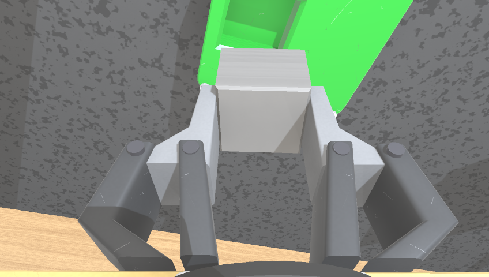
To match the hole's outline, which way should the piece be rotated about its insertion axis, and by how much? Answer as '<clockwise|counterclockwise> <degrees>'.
clockwise 14.3
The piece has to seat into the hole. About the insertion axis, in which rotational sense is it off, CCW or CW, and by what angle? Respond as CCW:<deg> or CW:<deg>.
CCW:14.3
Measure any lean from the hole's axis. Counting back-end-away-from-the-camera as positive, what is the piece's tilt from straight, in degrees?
-2.0 degrees
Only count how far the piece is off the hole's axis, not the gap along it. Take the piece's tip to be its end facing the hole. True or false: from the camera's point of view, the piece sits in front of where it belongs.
False
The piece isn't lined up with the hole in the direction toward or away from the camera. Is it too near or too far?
Too far
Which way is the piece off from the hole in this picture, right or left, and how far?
Right, 0.8 mm
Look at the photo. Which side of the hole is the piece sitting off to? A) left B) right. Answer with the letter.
B
